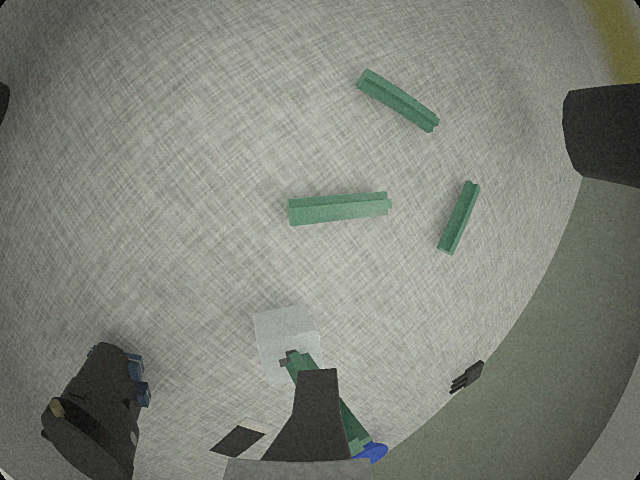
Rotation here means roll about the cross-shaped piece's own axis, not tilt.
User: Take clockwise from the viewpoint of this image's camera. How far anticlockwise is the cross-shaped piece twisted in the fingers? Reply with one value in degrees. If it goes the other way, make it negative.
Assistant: 14

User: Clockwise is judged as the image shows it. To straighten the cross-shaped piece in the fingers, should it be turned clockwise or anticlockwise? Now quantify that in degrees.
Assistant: Clockwise, 14°
